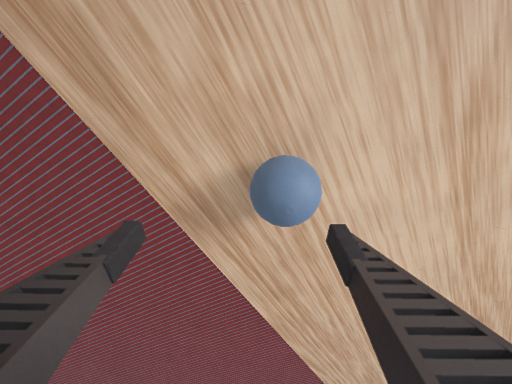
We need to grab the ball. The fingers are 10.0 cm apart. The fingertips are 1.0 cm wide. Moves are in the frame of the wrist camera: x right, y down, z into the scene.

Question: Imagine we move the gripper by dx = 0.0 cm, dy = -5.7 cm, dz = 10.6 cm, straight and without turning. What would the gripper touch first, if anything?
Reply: The ball
